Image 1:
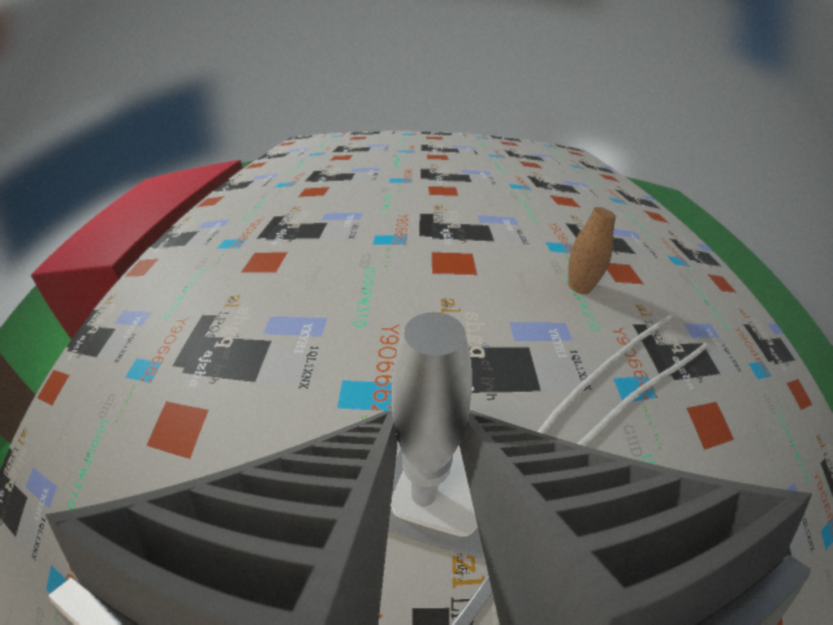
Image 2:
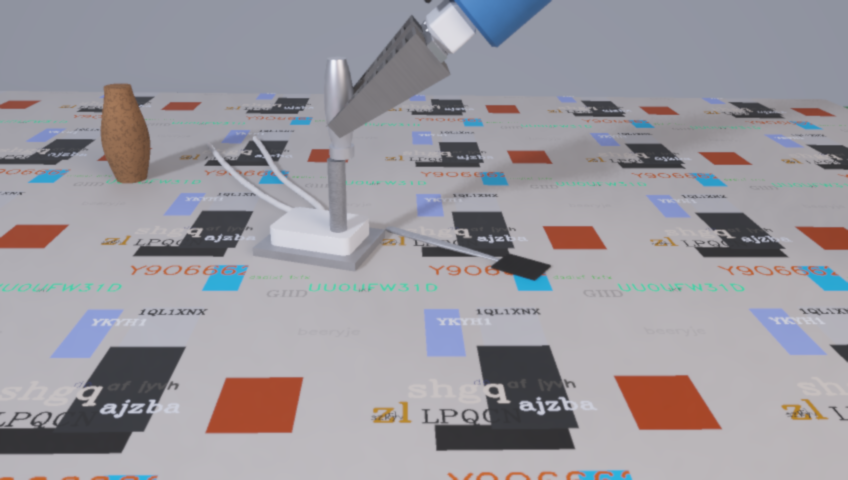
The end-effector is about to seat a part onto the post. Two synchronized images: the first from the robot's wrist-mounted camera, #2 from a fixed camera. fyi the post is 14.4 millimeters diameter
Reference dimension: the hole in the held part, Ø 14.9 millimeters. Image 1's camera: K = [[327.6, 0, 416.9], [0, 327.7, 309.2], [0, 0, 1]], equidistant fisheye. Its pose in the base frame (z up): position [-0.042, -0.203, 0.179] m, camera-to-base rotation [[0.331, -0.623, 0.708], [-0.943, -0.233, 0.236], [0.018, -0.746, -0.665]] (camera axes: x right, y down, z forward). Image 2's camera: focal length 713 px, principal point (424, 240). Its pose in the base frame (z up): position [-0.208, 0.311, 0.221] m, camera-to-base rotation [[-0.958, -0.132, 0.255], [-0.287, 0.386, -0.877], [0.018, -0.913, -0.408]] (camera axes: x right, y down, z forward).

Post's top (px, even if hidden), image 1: (428, 457)
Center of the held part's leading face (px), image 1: (427, 465)
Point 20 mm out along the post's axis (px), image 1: (431, 437)
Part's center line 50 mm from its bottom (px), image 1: (431, 398)
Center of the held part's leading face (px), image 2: (342, 156)
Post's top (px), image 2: (336, 159)
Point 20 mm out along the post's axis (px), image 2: (335, 135)
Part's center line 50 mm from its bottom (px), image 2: (338, 93)
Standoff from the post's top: 3 mm
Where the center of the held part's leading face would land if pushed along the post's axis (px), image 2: (342, 159)
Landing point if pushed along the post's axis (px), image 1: (426, 467)
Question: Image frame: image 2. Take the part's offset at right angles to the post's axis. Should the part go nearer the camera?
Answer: No
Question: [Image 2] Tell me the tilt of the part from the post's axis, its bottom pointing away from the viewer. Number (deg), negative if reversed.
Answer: 1
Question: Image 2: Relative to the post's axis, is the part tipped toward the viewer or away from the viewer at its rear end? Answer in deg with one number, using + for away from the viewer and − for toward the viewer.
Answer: -1
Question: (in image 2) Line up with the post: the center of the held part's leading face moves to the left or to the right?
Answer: Left
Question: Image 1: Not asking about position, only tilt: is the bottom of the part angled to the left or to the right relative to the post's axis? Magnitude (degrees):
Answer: Right, 1 deg
